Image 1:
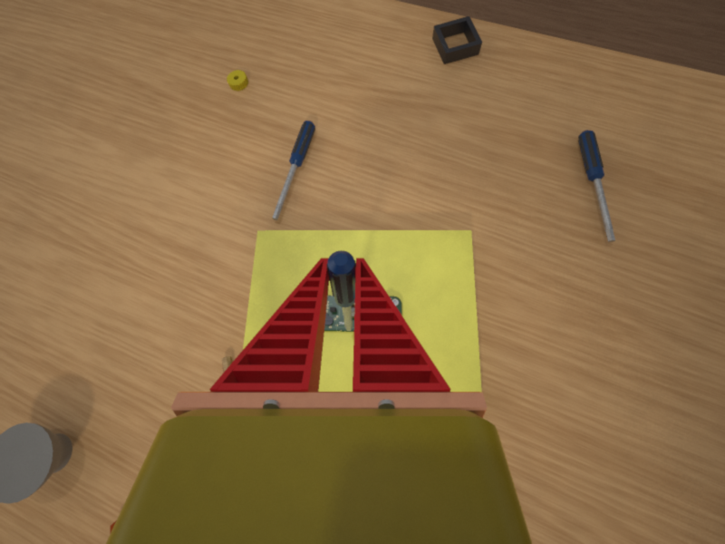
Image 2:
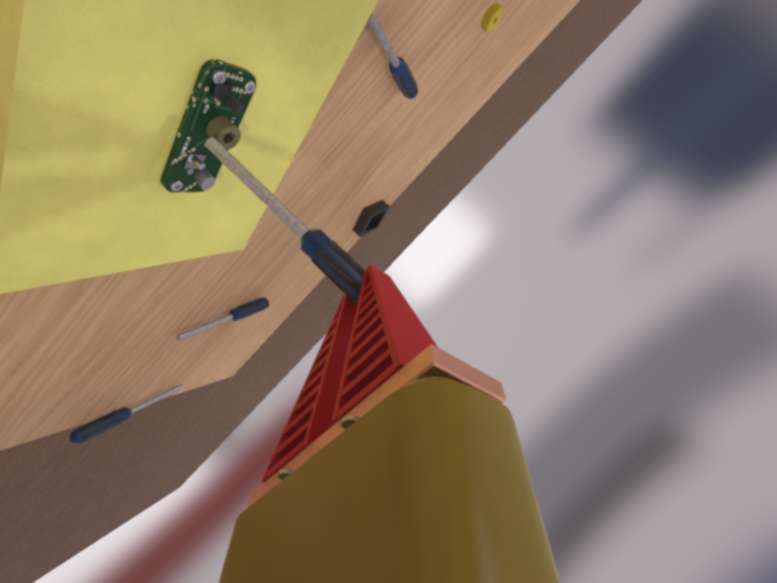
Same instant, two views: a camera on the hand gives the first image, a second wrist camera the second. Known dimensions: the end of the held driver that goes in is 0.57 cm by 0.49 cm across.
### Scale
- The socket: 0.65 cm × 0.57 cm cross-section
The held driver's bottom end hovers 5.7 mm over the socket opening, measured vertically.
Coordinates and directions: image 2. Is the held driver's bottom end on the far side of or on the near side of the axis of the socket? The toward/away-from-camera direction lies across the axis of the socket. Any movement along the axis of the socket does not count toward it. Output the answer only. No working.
near side
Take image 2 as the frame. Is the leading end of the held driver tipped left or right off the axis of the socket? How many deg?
left, 1°
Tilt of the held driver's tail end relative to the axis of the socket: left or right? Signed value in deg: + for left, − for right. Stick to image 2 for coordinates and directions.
-1
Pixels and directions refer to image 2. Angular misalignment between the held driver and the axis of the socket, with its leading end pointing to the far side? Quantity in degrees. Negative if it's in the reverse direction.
-10
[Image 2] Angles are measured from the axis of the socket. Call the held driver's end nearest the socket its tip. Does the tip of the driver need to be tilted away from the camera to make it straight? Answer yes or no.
yes
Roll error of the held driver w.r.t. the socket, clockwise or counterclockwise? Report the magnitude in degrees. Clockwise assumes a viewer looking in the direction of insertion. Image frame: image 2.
Unclear from this view: probably between 16° clockwise and 16° counterclockwise. A closer look or another angle would help.
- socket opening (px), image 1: [351, 308]
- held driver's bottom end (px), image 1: [349, 327]
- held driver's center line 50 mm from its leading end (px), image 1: [346, 304]
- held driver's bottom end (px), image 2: [209, 141]
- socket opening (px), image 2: [229, 138]
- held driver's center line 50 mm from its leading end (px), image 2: [292, 222]
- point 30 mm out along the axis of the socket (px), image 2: [270, 180]
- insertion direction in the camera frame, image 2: [-0.70, -0.70, 0.16]
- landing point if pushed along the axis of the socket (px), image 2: [201, 133]
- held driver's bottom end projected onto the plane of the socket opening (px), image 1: [349, 328]
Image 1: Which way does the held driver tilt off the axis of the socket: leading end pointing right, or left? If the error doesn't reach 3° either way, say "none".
left
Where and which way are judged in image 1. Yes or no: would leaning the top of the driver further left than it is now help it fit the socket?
yes
